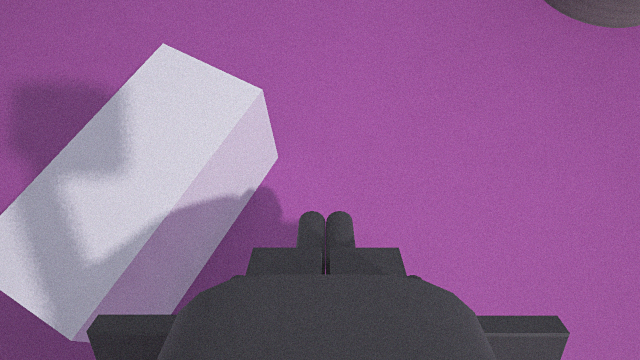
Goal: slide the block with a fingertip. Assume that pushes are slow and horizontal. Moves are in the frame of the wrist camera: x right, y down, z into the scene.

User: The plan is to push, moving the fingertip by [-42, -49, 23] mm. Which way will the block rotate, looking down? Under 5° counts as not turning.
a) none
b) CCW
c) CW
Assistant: b

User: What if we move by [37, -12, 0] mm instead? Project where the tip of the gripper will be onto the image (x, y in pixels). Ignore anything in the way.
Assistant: [433, 192]

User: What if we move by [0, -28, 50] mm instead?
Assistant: [324, 155]

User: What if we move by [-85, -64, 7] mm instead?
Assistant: [90, 50]
